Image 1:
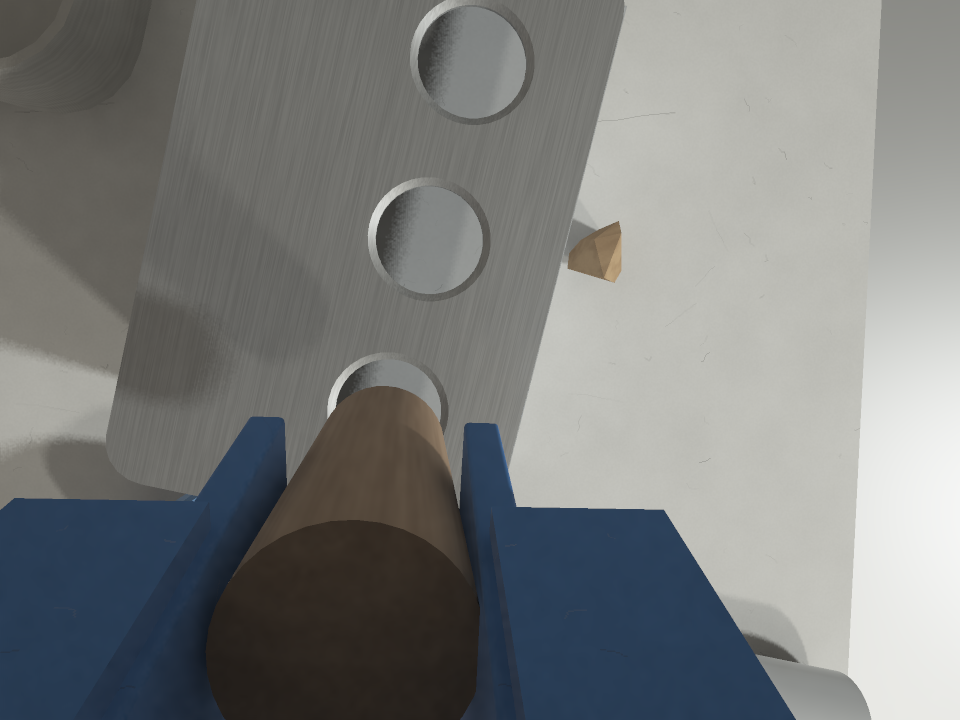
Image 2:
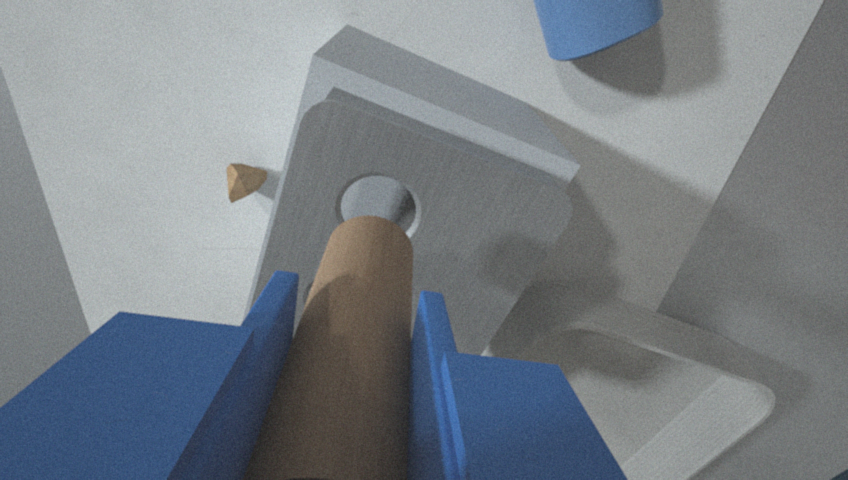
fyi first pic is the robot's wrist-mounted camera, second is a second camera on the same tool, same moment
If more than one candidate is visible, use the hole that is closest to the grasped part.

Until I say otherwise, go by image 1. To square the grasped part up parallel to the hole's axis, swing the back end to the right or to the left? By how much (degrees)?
1.4 deg left

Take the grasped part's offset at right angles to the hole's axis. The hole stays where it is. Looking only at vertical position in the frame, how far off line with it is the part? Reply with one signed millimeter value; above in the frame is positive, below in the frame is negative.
-1.4 mm

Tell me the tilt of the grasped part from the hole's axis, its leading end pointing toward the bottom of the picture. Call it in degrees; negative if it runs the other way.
-1.4
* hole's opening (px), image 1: (388, 412)
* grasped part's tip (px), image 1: (383, 445)
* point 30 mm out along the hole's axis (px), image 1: (376, 447)
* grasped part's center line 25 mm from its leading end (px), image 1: (374, 497)
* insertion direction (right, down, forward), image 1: [-0.08, -0.09, 0.99]
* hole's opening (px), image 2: (378, 212)
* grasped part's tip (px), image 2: (370, 253)
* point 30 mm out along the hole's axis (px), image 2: (369, 278)
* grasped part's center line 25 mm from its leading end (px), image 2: (356, 328)
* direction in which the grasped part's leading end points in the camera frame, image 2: [0.00, -0.50, 0.87]
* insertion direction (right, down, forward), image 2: [-0.03, -0.52, 0.85]
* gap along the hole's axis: 22.7 mm
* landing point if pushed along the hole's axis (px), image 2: (377, 207)
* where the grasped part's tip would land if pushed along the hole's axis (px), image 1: (391, 419)

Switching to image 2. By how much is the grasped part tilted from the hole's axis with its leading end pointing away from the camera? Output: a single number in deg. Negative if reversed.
1.4

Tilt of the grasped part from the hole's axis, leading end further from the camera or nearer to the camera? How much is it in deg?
1.4 deg further
